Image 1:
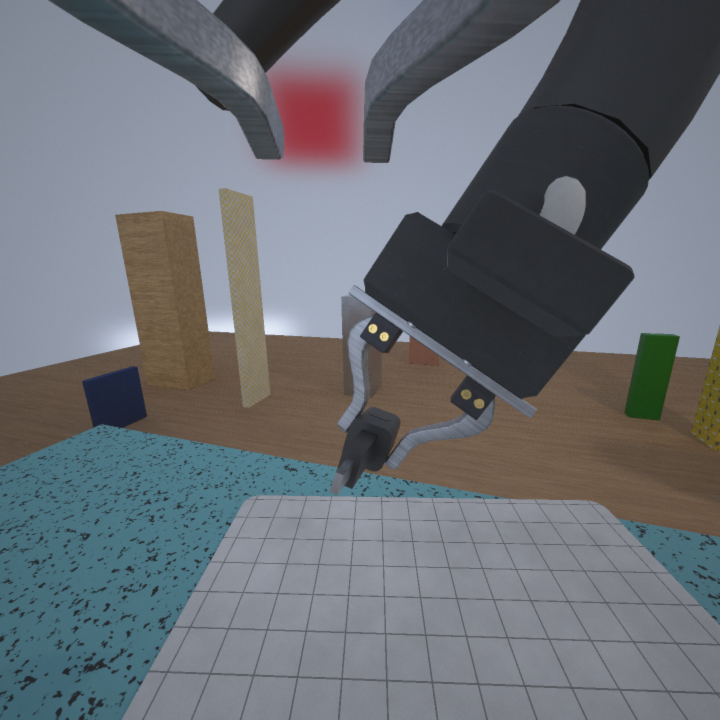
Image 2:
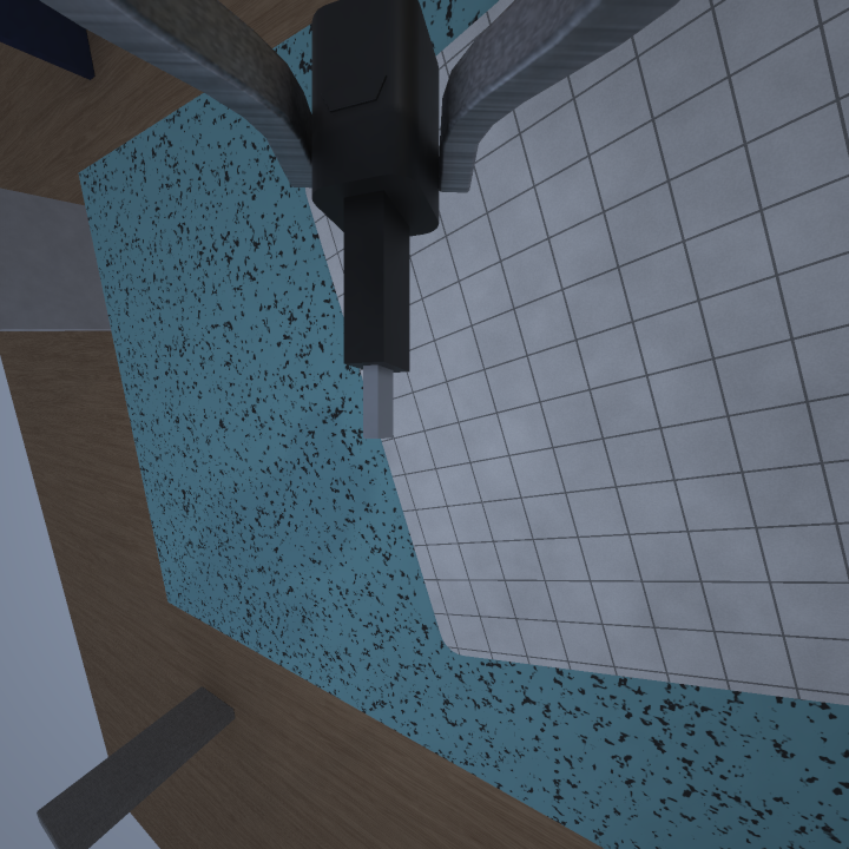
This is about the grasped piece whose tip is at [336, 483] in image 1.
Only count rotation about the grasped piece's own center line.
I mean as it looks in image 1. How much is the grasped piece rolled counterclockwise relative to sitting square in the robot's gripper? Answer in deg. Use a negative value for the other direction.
+17
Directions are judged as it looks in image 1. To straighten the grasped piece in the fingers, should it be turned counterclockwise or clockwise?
clockwise
